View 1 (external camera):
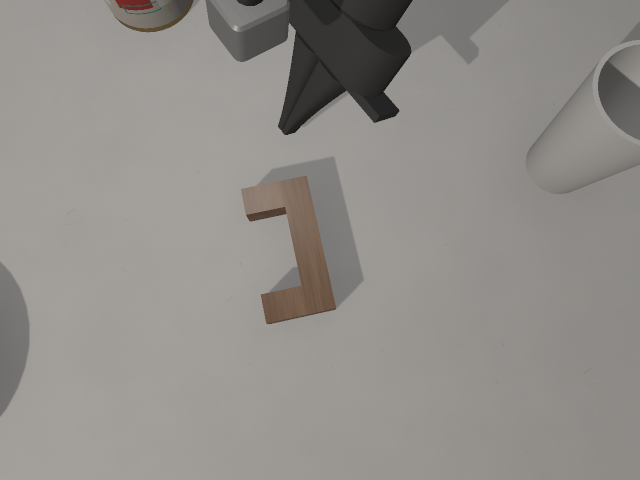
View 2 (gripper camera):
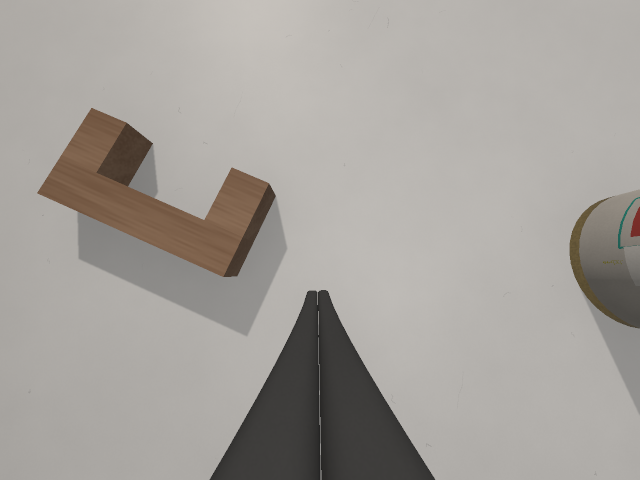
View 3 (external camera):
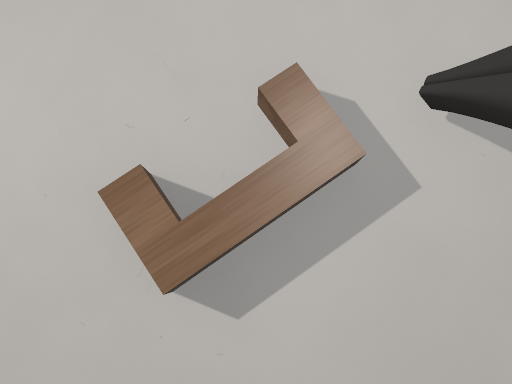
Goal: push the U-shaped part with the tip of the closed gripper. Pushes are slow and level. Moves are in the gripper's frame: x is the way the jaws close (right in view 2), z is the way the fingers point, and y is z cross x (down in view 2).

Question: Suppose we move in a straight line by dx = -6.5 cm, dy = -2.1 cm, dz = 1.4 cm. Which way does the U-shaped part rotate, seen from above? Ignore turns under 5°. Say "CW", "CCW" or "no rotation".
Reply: CW

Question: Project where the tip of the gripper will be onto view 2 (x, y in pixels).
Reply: [188, 251]

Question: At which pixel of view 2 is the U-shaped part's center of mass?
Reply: [161, 203]
